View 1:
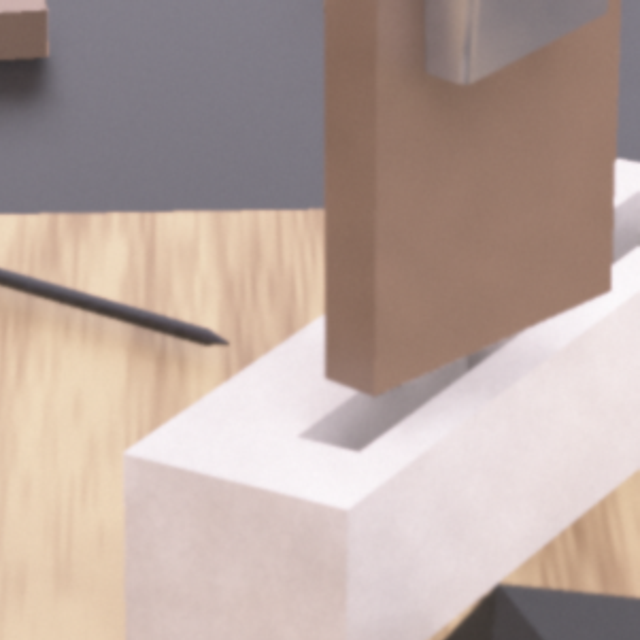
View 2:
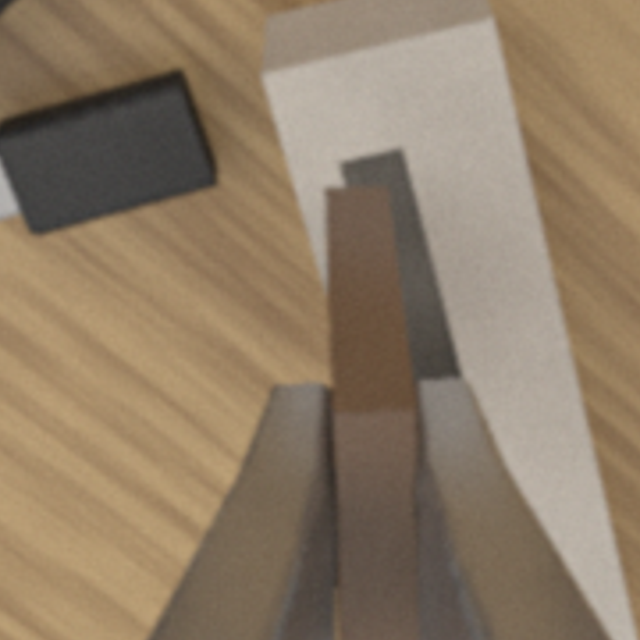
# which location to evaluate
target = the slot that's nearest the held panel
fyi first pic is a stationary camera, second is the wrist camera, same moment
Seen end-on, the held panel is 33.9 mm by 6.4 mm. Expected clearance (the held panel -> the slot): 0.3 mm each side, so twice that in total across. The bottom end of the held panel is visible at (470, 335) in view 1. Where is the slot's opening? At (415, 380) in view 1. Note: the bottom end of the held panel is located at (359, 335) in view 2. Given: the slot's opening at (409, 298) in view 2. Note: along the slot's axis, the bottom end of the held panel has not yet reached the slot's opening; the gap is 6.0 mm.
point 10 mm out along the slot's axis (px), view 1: (417, 285)
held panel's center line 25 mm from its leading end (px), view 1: (474, 91)
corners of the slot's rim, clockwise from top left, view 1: (295, 437), (468, 312), (531, 325), (359, 452)
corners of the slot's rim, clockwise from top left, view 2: (338, 162), (403, 146), (475, 424), (415, 438)
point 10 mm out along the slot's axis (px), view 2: (414, 339)
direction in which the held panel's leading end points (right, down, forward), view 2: [-0.11, -0.40, 0.91]
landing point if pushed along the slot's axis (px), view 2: (357, 310)
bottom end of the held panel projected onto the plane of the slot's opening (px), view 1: (468, 392)
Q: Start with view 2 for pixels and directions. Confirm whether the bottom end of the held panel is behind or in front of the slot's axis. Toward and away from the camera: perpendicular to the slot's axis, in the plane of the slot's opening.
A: behind
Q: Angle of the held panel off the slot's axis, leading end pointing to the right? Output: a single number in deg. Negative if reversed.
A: -1
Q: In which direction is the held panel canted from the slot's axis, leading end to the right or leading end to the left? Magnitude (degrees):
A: left, 1 degree
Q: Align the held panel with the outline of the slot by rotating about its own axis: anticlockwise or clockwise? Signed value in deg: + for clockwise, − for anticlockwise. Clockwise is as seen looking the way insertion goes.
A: -13
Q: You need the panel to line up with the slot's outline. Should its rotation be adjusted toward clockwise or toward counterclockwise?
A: It should be adjusted toward counterclockwise.
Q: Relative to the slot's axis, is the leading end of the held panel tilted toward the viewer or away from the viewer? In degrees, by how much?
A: 0 degrees
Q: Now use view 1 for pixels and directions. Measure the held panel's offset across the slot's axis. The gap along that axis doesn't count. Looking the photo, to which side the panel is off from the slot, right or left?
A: Right
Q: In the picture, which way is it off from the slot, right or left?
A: right
